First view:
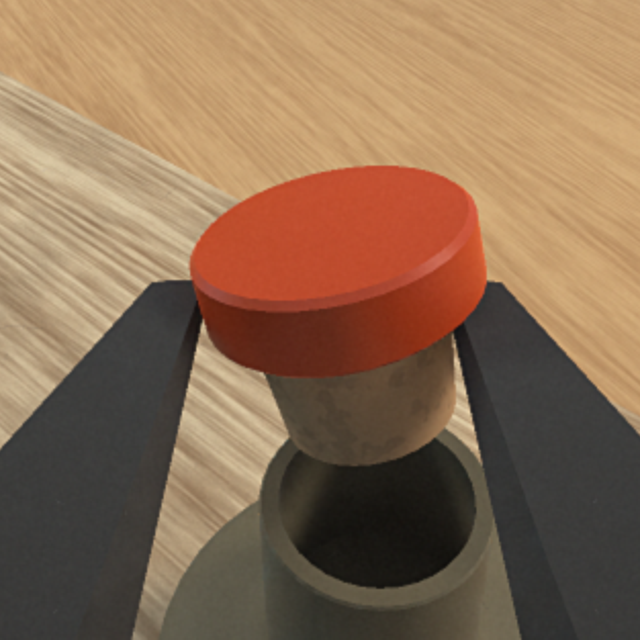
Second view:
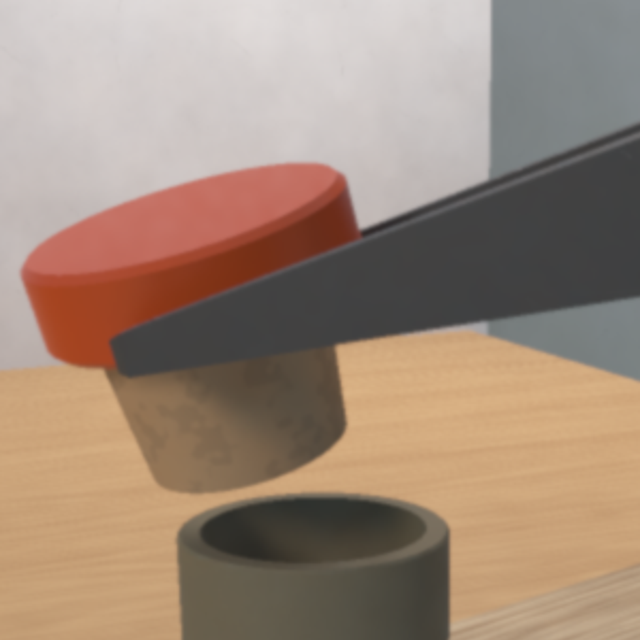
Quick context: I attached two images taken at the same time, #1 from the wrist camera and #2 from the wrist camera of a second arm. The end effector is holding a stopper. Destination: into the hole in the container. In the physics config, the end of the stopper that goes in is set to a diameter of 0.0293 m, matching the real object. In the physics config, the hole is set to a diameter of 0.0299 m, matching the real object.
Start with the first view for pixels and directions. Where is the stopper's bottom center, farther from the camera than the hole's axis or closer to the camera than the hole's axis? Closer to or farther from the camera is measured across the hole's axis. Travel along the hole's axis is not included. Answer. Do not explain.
Farther
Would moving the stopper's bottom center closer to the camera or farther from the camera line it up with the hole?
Closer
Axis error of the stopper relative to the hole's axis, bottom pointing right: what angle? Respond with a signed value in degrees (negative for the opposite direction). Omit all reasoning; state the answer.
12.2
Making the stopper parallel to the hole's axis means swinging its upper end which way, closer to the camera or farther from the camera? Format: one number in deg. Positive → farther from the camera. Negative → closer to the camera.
-10.3
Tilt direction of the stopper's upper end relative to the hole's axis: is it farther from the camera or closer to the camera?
Farther
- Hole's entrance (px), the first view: (376, 496)
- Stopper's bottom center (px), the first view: (370, 405)
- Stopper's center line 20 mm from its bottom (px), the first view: (345, 293)
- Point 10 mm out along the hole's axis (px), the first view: (378, 452)
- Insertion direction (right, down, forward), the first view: [0.00, 0.84, 0.54]
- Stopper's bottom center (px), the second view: (249, 446)
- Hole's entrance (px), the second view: (312, 527)
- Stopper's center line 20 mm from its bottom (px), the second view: (206, 302)
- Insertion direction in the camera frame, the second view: [0.03, 0.96, 0.28]
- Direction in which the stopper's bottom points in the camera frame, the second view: [0.26, 0.87, 0.41]
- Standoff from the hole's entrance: 11.1 mm
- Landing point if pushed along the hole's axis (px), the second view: (252, 527)
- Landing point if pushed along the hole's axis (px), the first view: (368, 453)
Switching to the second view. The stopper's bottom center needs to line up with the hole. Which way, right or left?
Right
